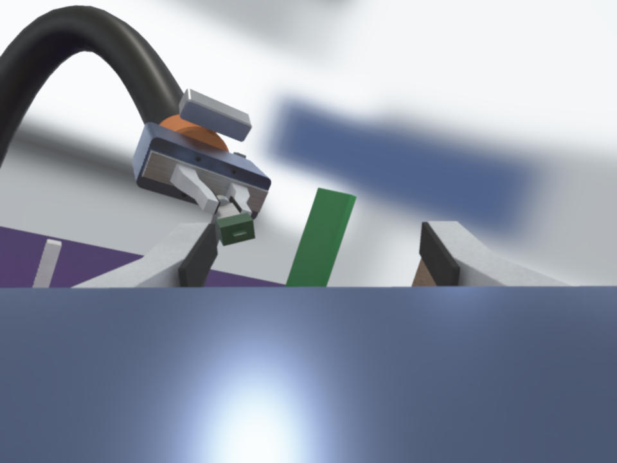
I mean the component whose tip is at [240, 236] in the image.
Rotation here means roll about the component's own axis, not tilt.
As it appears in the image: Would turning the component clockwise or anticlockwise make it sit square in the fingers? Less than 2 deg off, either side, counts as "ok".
Clockwise
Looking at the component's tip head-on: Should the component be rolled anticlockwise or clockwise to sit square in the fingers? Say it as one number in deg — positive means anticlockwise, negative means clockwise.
-30
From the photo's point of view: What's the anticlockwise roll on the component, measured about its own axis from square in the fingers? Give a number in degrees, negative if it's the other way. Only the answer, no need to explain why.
+30
